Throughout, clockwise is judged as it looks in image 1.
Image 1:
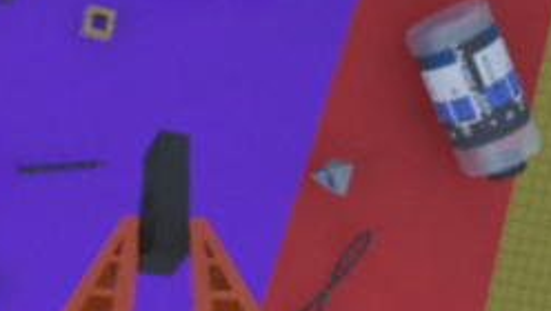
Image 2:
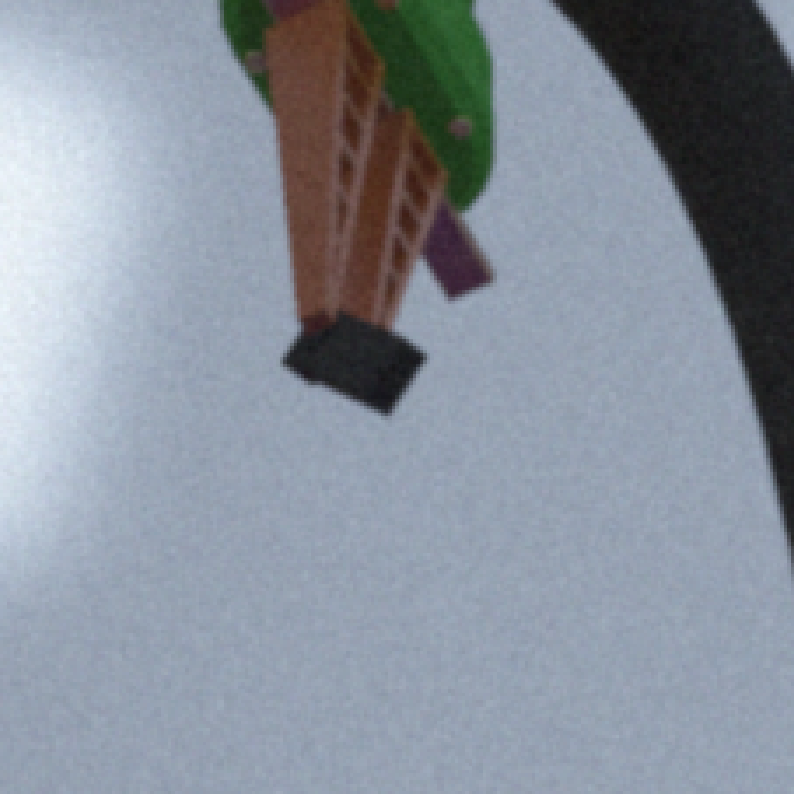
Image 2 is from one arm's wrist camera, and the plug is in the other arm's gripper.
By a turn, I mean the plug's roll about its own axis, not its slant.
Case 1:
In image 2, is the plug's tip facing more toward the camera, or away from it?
toward
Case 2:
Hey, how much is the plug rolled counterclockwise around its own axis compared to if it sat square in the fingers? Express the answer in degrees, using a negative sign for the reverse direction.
-18
